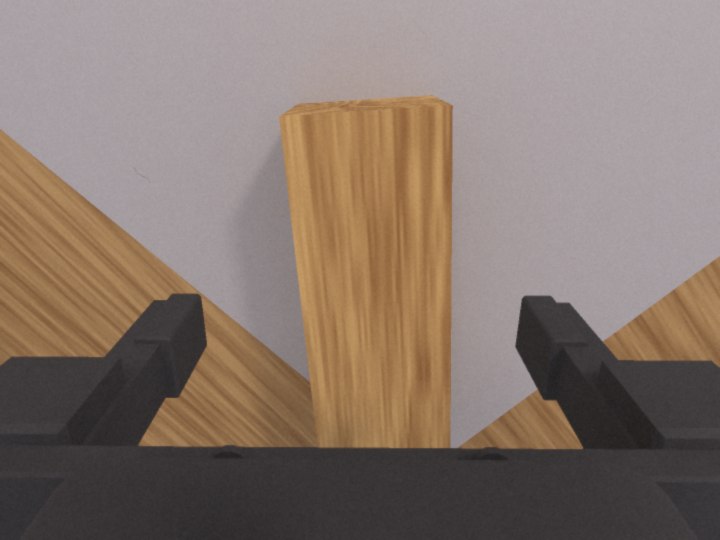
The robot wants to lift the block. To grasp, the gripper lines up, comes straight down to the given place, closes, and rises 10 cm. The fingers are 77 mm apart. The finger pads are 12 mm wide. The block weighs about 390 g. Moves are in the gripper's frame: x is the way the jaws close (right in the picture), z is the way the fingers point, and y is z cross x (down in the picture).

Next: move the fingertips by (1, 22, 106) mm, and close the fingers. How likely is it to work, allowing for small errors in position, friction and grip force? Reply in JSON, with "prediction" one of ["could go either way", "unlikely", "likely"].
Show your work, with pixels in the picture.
Open fingertips: (279, 253) and (448, 254)
Their height above the table: 31 mm
Way in: clear.
The fingers overlap it by 26 mm from their tips.
Width at the pads: 63 mm
Once gripped, the pads press on it about 5° from head-on.
Weight: about 390 g
Center of mass: (376, 302), 25 mm horizontally from the middle of where it's gripped
The pads can hold that.
Answer: {"prediction": "likely"}
